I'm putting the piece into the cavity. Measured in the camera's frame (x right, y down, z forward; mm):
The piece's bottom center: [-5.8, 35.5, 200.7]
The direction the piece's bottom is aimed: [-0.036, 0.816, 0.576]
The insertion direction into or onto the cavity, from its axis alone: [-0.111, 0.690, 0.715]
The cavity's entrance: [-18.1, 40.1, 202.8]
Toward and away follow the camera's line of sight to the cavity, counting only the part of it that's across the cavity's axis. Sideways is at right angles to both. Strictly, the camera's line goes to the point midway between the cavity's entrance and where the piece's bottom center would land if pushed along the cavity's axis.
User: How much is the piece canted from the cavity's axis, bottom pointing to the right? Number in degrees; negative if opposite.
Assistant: 5
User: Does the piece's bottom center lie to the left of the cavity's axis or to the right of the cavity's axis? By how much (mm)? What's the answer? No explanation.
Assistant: Right, 11.5 mm
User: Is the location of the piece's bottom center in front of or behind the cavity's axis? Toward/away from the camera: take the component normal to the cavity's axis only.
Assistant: Behind
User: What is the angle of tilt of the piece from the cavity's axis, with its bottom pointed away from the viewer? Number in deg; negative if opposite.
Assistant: -11
